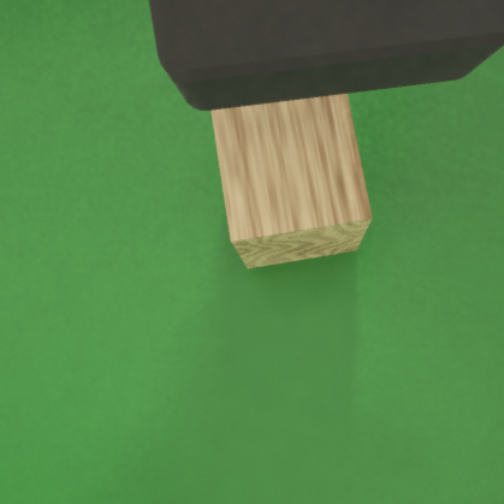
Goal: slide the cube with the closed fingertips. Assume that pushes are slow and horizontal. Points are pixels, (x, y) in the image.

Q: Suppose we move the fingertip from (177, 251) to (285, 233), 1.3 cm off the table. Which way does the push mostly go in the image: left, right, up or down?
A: right

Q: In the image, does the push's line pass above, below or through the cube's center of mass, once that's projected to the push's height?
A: Below it

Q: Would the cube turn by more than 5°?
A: Yes.
